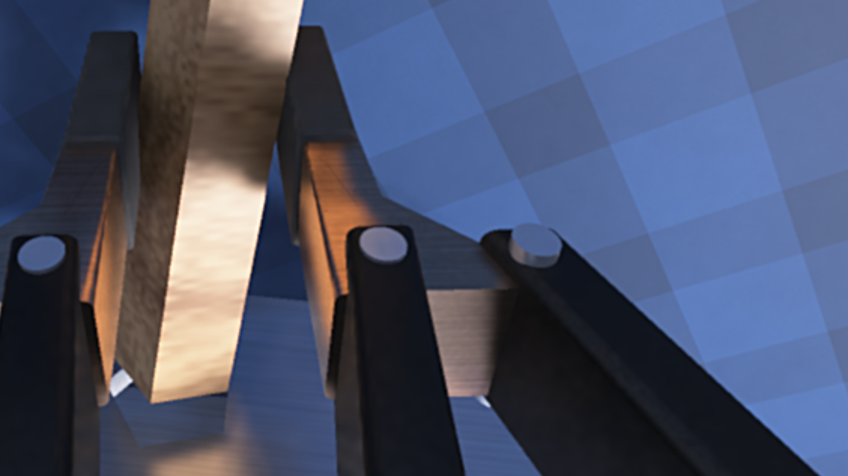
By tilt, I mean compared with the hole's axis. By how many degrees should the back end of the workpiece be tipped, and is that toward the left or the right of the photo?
8°, toward the left.
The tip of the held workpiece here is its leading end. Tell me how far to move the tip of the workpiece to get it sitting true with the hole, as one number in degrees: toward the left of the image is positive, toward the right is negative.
-8°
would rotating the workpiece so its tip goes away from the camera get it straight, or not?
yes
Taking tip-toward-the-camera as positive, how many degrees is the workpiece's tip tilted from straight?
9 degrees
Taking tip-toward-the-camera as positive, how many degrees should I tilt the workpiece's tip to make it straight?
-9 degrees
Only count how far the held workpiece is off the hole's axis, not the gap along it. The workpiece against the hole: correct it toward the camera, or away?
toward the camera
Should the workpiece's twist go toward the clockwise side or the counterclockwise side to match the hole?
clockwise
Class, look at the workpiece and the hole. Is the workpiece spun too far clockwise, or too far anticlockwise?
anticlockwise
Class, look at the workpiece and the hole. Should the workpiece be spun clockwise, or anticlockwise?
clockwise
